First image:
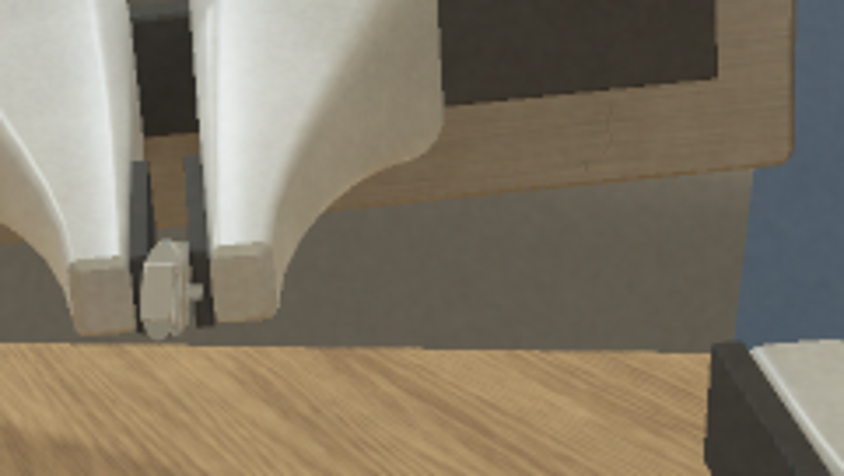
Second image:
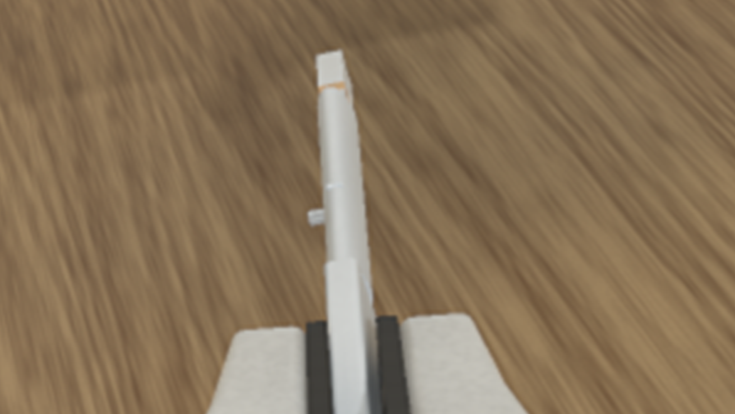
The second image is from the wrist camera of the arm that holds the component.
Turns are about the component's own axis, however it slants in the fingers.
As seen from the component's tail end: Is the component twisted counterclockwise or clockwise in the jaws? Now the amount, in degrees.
Counterclockwise, 9.5°
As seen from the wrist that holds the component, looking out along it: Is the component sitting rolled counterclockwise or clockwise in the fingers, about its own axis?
Counterclockwise
